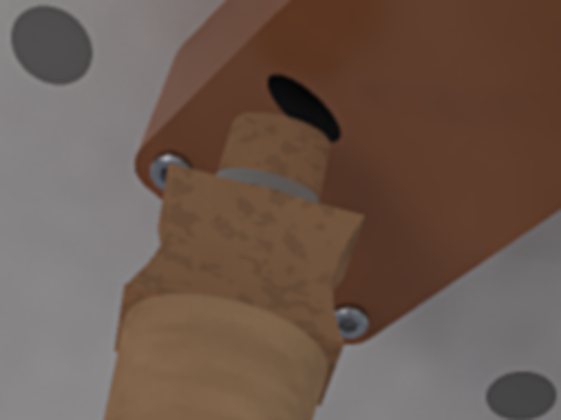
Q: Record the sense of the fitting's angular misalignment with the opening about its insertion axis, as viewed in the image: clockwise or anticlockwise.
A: anticlockwise
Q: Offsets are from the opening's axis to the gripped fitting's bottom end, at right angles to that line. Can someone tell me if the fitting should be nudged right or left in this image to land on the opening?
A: It should be nudged right.
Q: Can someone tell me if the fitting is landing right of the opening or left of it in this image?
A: It's landing left of it.
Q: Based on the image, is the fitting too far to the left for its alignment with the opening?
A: Yes
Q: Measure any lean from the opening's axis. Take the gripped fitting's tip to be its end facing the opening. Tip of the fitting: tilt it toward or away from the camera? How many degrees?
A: Away, 2°
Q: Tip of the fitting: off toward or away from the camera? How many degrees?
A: Toward, 2°
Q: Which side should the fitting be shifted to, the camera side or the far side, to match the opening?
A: The far side, 1.8 mm.
